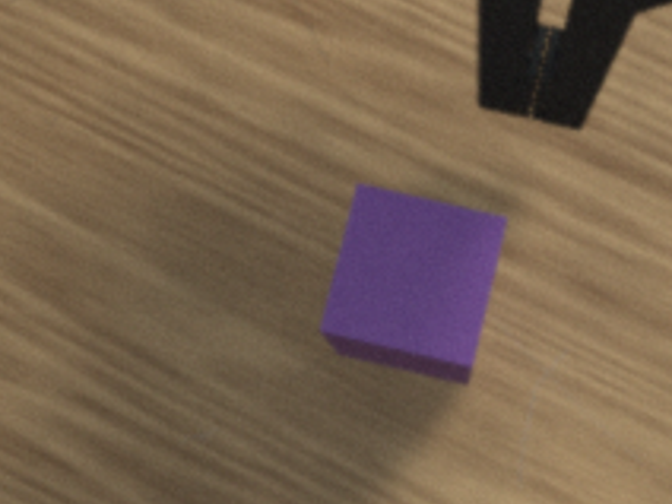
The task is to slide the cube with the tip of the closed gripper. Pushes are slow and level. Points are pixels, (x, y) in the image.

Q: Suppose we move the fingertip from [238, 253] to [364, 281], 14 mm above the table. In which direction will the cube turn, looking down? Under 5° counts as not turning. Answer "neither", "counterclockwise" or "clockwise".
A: neither
